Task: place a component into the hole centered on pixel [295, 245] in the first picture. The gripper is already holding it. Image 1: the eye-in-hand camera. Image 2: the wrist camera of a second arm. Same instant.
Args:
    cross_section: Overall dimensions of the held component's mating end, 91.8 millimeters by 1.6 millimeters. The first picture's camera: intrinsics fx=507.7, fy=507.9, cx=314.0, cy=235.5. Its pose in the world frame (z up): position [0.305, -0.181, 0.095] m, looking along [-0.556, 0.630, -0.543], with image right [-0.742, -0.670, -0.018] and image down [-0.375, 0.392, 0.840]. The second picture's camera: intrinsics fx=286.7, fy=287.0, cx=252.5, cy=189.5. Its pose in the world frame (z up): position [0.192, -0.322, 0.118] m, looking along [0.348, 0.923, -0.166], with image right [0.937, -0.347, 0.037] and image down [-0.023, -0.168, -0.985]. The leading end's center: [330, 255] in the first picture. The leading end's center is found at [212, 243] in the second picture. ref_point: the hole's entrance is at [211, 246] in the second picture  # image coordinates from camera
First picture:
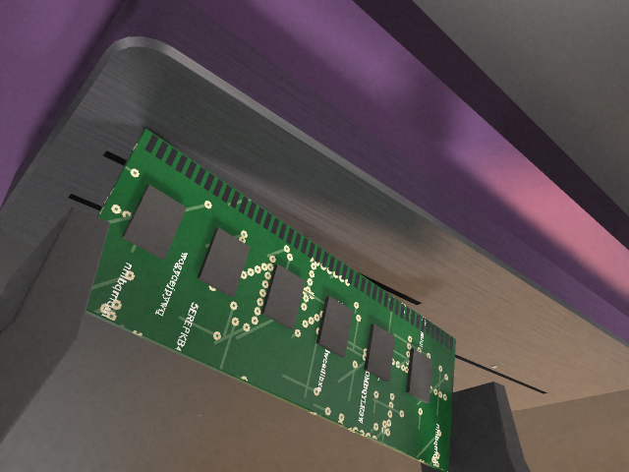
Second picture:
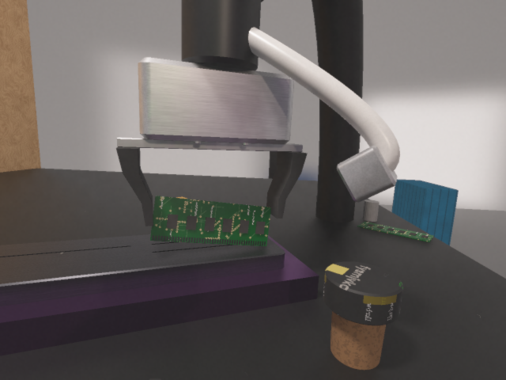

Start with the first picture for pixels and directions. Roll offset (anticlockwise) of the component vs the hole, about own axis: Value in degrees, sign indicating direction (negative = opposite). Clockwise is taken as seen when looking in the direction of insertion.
-1

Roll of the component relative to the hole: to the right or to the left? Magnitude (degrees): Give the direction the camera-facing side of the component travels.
1 deg right

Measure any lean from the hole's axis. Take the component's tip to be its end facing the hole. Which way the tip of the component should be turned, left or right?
It should be turned to the left.

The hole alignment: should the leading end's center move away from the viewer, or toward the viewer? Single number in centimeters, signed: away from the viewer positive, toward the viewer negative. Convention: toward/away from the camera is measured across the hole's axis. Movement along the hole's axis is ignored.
+0.61
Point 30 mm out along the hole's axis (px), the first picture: [290, 371]
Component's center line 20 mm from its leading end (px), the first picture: [311, 341]
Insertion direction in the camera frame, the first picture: [0.02, -0.84, 0.54]
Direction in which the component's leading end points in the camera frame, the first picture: [0.20, -0.82, 0.53]
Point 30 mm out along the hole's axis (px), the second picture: [212, 210]
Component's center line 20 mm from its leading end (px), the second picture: [215, 218]
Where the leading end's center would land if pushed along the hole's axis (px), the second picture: [212, 251]
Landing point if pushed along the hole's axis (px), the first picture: [330, 231]

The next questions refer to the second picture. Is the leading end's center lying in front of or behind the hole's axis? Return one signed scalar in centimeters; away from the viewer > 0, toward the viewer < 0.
-0.99

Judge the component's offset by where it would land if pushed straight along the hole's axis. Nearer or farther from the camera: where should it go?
farther
